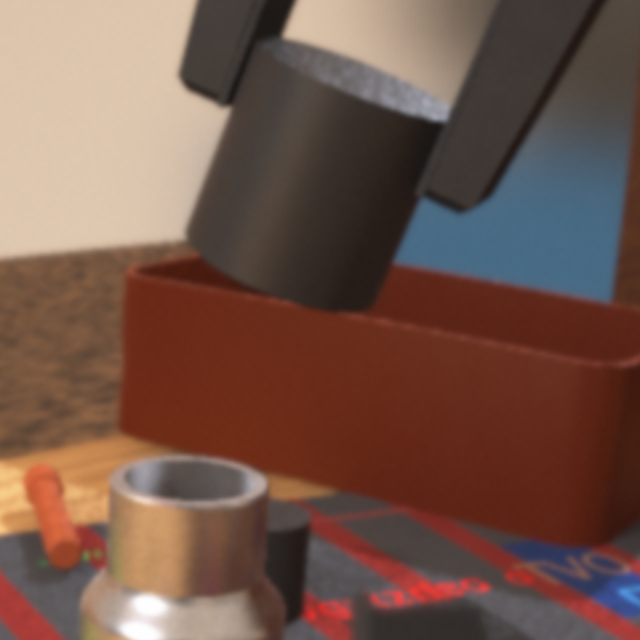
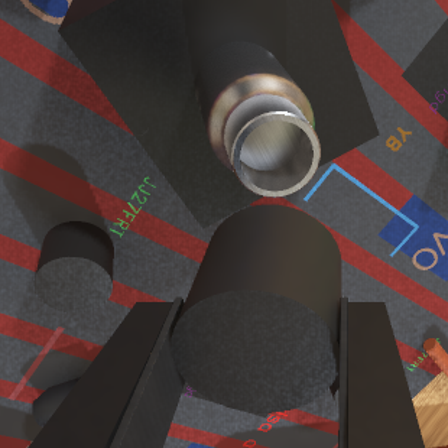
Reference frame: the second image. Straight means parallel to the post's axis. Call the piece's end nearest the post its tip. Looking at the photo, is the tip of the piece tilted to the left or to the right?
To the right.
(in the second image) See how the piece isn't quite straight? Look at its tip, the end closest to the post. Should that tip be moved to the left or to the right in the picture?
Left
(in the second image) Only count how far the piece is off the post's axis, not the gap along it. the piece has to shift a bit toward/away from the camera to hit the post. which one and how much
toward, 6.7 mm
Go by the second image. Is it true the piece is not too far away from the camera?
No
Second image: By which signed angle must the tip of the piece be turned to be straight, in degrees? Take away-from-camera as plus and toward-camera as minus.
-7.5°
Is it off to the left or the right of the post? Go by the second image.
left
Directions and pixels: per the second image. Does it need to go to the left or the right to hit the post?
right
